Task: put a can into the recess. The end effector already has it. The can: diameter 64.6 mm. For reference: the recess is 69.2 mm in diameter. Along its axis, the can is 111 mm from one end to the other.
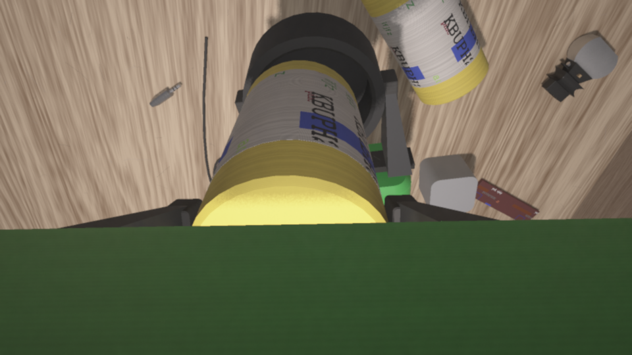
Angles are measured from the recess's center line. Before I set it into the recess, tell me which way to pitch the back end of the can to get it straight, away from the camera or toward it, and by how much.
Away from the camera by 11.4°
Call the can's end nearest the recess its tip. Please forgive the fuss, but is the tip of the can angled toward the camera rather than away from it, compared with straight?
No
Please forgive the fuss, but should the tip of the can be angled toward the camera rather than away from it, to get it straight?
Yes
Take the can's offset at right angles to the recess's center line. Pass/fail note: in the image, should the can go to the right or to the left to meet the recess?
To the right
